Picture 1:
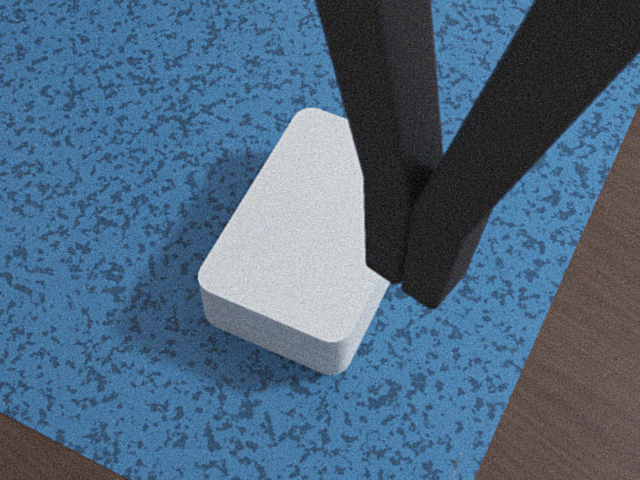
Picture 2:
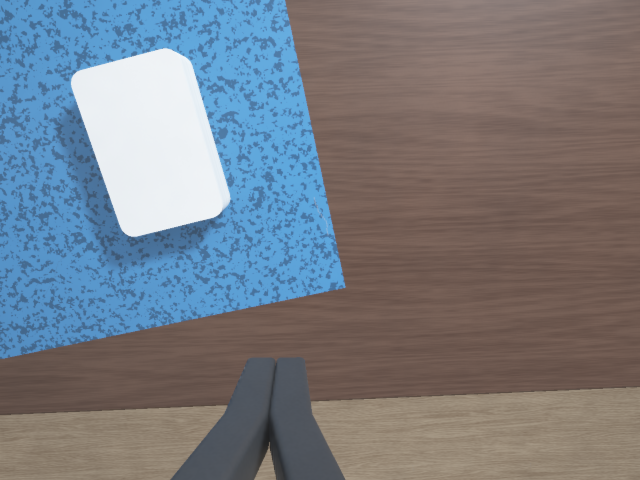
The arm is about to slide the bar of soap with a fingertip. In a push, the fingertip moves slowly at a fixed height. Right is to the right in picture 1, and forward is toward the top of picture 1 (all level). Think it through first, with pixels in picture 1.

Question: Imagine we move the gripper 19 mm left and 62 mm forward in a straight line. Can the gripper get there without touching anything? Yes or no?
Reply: Path of the gripper's tip: (415, 266) to (310, 12)
Height above the table: 136 mm to 136 mm
Nothing is in the way.
Answer: Yes
